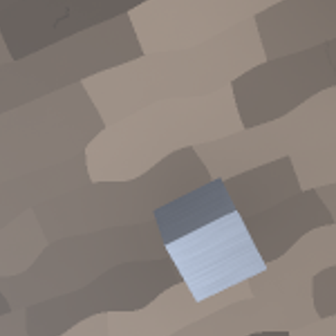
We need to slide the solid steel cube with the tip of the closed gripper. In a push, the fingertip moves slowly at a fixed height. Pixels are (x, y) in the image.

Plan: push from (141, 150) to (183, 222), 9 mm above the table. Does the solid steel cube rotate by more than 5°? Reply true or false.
true
